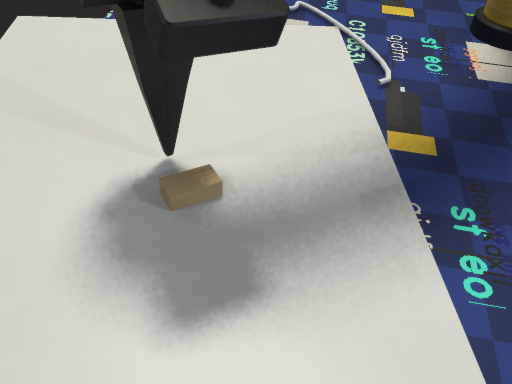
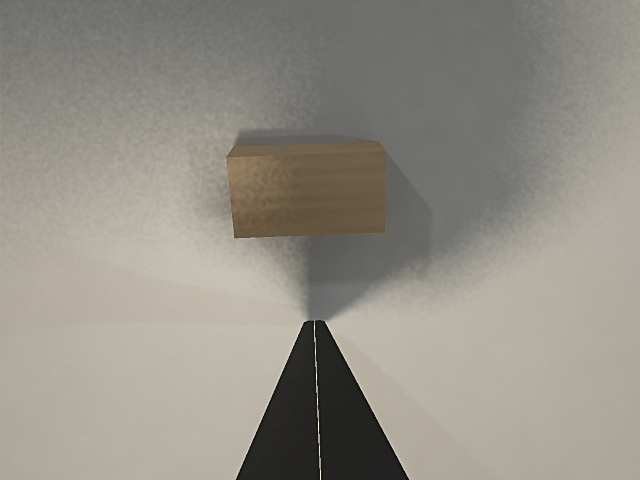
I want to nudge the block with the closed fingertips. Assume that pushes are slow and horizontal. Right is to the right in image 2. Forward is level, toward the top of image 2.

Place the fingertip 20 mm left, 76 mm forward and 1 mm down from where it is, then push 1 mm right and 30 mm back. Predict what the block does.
It slides, and turns counterclockwise by about 25° (seen from above).
